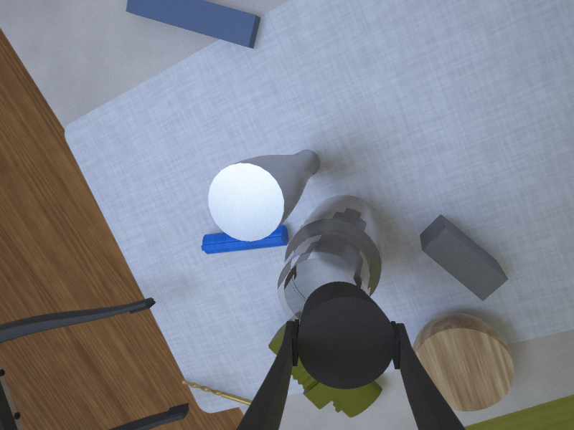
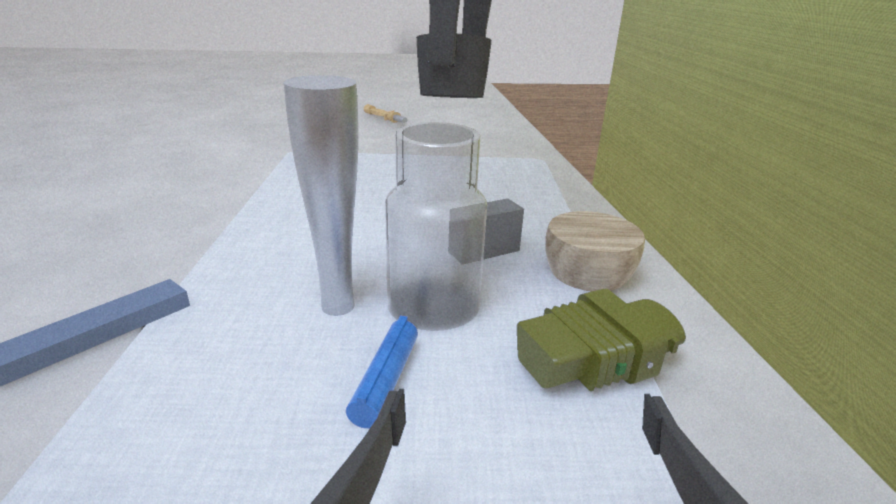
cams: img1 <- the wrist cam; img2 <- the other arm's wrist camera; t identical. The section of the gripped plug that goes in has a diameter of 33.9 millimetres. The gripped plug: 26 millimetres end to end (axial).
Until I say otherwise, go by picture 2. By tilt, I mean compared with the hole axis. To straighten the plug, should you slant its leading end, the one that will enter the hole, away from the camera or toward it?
away
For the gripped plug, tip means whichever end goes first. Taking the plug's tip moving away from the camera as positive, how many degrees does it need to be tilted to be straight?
15°
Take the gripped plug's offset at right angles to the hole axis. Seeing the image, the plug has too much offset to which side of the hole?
The right
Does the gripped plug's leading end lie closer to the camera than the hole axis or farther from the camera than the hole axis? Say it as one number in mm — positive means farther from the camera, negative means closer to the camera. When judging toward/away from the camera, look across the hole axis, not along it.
8.9
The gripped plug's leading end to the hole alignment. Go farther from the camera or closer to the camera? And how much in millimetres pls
Closer, 8.9 mm
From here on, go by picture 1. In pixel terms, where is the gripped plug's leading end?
(338,316)
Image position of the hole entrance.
(320,293)
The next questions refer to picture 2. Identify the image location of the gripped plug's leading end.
(451,96)
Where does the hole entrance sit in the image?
(438,133)
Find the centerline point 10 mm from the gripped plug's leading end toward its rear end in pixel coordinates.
(452,74)
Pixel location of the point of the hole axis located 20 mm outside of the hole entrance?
(439,90)
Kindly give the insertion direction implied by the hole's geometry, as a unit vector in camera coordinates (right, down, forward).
[-0.04, 0.87, 0.48]
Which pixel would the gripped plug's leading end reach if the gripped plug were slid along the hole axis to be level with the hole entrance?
(450,128)
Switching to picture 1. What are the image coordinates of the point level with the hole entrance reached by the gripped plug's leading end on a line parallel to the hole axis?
(343,300)
